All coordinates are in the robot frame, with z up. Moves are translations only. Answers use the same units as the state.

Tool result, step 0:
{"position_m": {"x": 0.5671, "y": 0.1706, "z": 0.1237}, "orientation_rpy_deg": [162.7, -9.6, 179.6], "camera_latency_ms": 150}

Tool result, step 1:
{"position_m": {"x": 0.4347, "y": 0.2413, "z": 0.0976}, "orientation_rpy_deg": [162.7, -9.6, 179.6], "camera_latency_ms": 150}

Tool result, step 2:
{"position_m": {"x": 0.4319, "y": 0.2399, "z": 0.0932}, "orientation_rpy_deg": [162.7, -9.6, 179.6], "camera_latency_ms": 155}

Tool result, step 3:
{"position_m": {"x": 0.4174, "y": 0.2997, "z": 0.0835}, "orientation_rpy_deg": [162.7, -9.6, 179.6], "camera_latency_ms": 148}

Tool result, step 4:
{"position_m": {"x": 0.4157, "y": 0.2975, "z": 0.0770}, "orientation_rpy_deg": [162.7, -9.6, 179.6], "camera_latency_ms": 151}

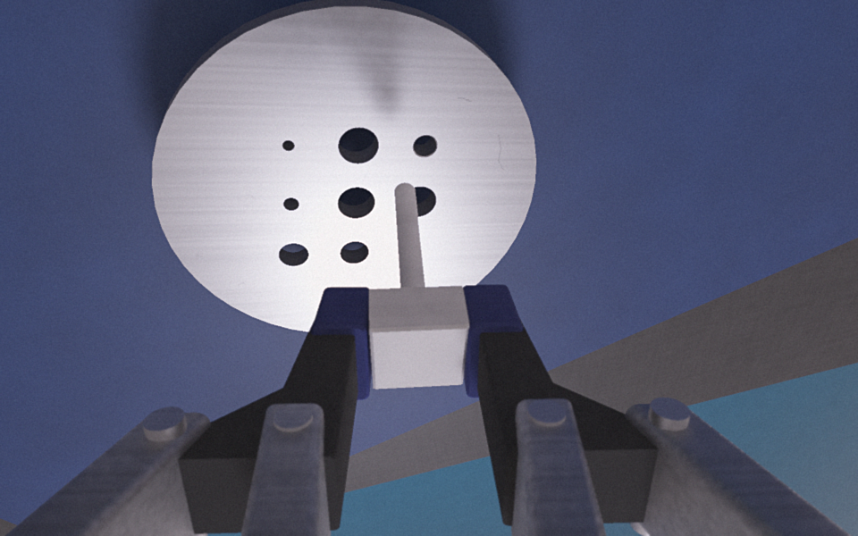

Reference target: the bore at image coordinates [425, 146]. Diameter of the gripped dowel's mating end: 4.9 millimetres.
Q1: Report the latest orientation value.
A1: [162.7, -9.6, 179.6]
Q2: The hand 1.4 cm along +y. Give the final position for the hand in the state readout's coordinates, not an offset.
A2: {"x": 0.4157, "y": 0.3115, "z": 0.0770}
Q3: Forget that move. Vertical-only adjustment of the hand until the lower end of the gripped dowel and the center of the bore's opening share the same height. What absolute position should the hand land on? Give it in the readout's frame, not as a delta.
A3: {"x": 0.4157, "y": 0.2975, "z": 0.0606}
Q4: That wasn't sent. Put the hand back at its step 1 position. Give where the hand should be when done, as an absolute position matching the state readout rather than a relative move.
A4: {"x": 0.4347, "y": 0.2413, "z": 0.0976}
